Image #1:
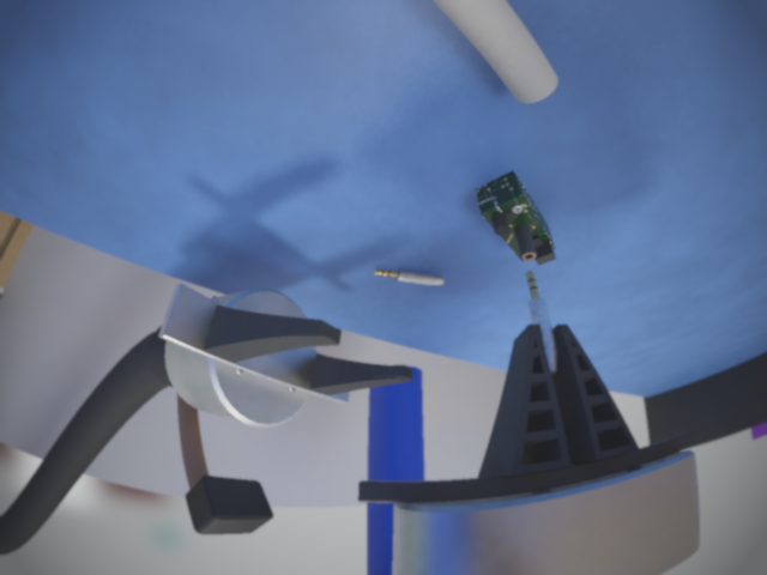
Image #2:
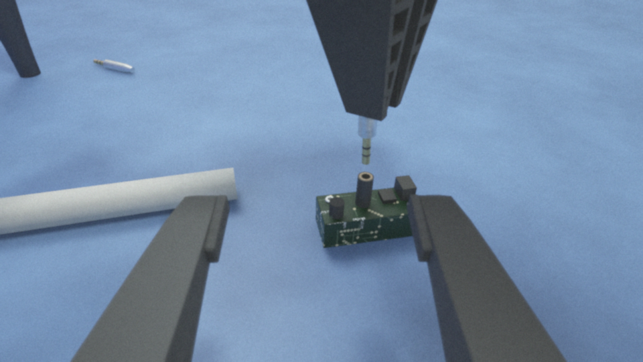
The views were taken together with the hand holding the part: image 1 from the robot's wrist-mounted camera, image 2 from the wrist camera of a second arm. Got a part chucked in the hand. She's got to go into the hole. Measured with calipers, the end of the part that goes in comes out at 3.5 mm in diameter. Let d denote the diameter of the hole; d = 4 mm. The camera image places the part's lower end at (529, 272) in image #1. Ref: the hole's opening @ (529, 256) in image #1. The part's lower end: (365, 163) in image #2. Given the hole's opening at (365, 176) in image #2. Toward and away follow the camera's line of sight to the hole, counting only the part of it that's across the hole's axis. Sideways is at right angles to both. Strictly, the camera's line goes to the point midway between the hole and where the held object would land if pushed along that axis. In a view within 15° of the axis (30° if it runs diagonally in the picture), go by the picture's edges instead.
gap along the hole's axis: 7.8 mm
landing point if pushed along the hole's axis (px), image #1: (525, 256)
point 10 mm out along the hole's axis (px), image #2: (368, 157)
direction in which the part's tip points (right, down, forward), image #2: [0.03, 0.80, 0.60]
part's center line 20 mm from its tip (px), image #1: (540, 316)
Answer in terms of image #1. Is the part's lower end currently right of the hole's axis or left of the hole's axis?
left
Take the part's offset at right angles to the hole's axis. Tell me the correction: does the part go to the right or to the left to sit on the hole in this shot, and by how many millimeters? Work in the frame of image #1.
To the right, 1.3 millimeters
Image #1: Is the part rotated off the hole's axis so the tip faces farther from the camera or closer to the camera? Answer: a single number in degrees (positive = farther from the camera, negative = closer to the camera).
3
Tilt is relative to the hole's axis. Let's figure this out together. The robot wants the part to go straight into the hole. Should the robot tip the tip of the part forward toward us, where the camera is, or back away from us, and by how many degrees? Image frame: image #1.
Forward toward us, 3 degrees.
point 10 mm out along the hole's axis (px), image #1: (533, 277)
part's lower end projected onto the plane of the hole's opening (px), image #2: (364, 178)
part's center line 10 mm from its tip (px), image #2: (366, 142)
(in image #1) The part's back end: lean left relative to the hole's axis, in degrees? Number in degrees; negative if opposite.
-1
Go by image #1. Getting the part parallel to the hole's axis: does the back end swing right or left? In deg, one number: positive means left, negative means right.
1
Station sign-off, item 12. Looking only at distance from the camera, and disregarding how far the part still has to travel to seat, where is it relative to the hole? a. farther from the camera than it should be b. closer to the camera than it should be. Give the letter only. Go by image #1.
b
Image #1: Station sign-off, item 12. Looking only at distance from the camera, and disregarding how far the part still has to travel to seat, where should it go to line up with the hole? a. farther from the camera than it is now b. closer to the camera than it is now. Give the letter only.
a
